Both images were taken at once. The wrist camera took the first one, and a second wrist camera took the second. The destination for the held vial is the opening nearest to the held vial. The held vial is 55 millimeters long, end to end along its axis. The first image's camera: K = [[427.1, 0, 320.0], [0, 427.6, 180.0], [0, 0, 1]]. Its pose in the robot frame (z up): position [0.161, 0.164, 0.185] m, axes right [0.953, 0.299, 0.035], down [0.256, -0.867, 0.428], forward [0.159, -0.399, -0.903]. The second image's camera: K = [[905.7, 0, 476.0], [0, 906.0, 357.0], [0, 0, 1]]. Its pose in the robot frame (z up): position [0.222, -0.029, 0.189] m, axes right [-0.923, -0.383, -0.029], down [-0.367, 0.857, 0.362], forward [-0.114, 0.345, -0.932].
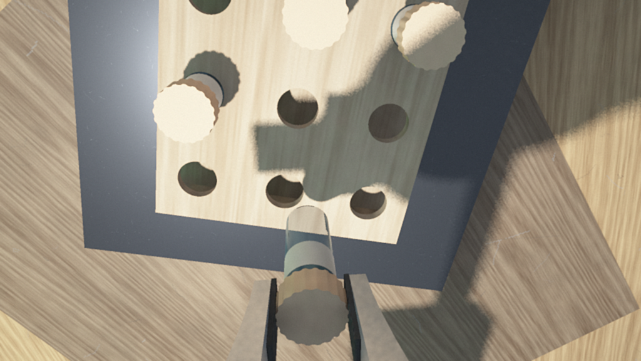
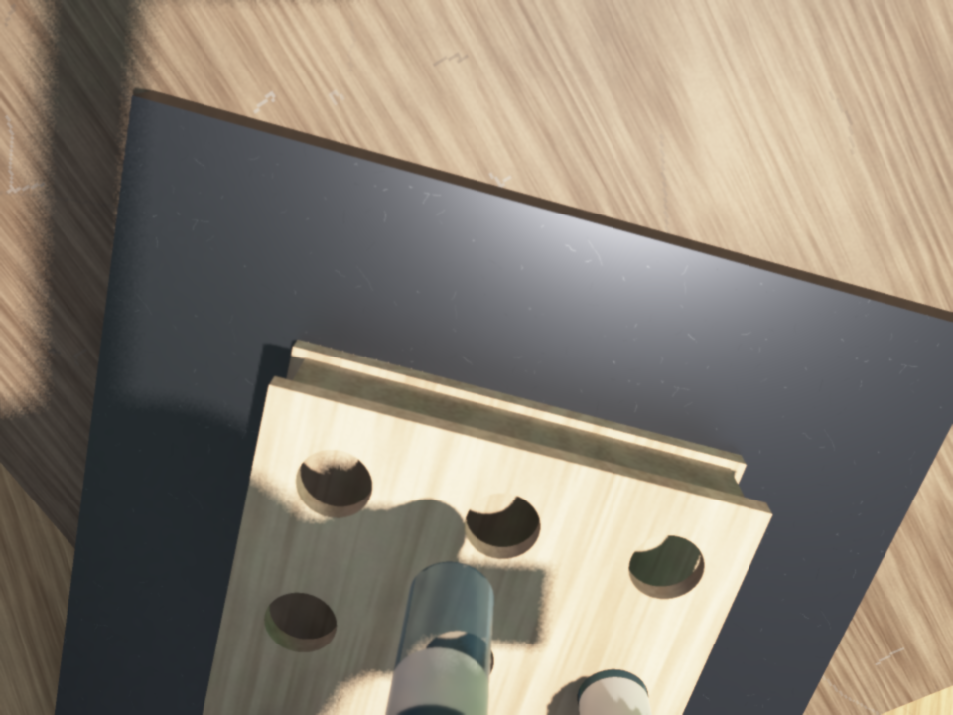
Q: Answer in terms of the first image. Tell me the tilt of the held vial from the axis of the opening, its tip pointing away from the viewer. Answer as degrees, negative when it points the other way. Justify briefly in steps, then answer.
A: If it were straight, the held vial would be seen about 31° from end-on
It's seen about 31° from end-on
Its tail end leans 31 - 31 = 0°
So: 0
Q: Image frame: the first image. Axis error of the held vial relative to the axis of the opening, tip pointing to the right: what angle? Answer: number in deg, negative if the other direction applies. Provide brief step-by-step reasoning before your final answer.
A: Tip at (307, 222)
50 mm back along its center line: (311, 307)
If it were straight, that would be at (308, 308)
The difference has a component of 3.2 px to the right
At about 3.31 px/mm, that's 3.2 / 3.31 = 1.0 mm
Its tail end leans asin(1.0 / 50) = 1° that way, so its tip points to the left
So: -1
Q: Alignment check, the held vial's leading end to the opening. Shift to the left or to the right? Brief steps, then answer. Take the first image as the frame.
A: Tip at (307, 222), opening at (284, 191)
Gap along the axis ≈ 27.9 mm
Pushed straight in, it lands at (306, 191)
Its miss has a component of 22.2 px to the right
Scale that way ≈ 2.15 px/mm
Offset = 22.2 / 2.15 = 10.3 mm
So: Left
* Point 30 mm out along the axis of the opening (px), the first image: (281, 225)
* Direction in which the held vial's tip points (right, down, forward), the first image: [-0.05, -0.42, 0.91]
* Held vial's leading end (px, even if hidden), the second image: (451, 594)
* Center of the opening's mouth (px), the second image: (502, 526)
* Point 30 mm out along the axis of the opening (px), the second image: (502, 606)
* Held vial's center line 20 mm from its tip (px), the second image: (443, 661)
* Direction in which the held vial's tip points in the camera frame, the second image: [0.05, -0.37, 0.93]
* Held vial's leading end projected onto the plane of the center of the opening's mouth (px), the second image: (458, 521)
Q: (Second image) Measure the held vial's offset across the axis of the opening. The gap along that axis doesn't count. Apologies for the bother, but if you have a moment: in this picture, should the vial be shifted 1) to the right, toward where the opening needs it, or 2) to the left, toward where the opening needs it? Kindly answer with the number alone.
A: 1
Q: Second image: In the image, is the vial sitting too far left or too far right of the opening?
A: Left
